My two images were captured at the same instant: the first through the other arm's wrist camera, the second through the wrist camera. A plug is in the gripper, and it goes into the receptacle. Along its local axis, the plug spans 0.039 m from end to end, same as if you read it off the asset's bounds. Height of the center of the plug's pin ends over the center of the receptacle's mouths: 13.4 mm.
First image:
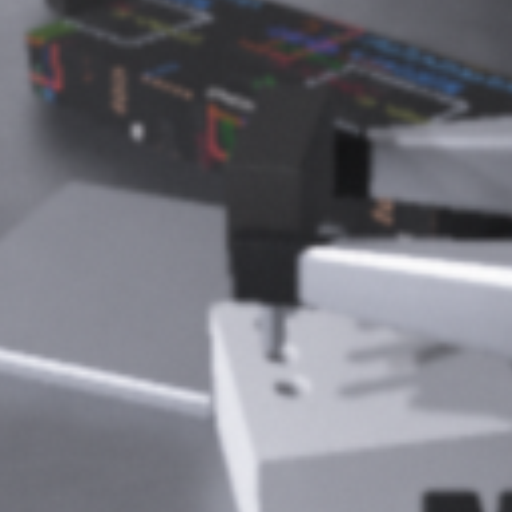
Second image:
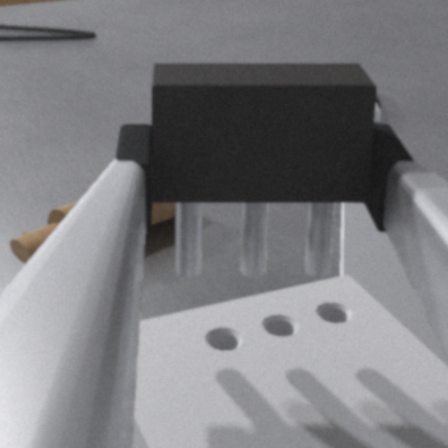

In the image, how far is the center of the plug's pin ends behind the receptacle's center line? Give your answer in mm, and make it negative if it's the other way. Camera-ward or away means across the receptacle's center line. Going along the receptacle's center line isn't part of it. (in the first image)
-6.1
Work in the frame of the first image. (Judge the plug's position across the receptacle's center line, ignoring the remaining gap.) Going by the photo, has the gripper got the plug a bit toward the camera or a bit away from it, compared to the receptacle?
A bit toward the camera, 6.1 mm.
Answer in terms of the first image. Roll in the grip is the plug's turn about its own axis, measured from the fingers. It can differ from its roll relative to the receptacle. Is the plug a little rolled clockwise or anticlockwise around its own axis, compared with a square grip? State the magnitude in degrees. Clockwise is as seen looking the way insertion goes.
0 degrees
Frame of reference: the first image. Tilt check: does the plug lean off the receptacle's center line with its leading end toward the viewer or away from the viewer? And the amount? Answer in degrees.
0 degrees
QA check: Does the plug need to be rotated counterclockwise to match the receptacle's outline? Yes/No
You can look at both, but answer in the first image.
Yes
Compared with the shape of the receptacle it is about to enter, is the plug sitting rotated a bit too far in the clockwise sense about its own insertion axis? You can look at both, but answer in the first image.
Yes
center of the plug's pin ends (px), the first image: (285, 312)
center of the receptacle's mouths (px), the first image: (281, 354)
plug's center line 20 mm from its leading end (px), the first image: (283, 217)
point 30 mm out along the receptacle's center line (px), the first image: (278, 219)
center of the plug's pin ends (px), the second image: (253, 270)
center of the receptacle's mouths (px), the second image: (280, 325)
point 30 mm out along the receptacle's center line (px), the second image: (287, 184)
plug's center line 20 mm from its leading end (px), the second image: (256, 172)
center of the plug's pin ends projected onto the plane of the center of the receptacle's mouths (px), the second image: (250, 331)
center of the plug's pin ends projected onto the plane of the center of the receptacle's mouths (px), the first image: (286, 370)
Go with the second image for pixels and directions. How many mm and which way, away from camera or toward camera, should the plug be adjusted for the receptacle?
2.8 mm away from the camera.
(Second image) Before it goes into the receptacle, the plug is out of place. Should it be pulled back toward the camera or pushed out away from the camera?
Pushed out
